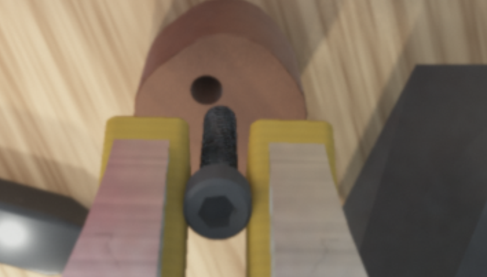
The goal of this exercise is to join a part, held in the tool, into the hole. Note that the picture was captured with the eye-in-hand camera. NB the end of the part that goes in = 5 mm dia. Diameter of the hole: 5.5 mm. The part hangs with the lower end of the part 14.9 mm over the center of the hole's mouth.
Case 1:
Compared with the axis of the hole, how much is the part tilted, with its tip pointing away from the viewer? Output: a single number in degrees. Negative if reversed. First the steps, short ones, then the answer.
Tip at (220, 120)
20 mm back along its center line: (218, 178)
If it were straight, that would be at (218, 193)
The difference has a component of 14.6 px toward the viewer
At about 6.96 px/mm, that's 14.6 / 6.96 = 2.1 mm
Its tail end leans asin(2.1 / 20) = 6° that way, so its tip points away from the viewer
Answer: 6
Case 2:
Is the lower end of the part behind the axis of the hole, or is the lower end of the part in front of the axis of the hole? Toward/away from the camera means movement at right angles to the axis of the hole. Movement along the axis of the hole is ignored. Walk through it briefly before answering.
Tip at (220, 120), hole at (206, 90)
Gap along the axis ≈ 14.9 mm
Pushed straight in, it lands at (221, 80)
Its miss has a component of 10.6 px toward the viewer
Scale that way ≈ 5.46 px/mm
Offset = 10.6 / 5.46 = 1.9 mm
Answer: In front
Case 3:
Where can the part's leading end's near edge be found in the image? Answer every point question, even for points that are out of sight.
(220, 104)
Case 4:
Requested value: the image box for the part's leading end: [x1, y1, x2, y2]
[203, 104, 236, 135]
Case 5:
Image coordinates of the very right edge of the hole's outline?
(222, 91)
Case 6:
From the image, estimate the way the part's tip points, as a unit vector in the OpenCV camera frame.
[0.01, -0.35, 0.94]
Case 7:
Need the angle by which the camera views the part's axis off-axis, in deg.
21
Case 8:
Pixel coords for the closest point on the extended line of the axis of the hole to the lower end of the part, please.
(203, 131)
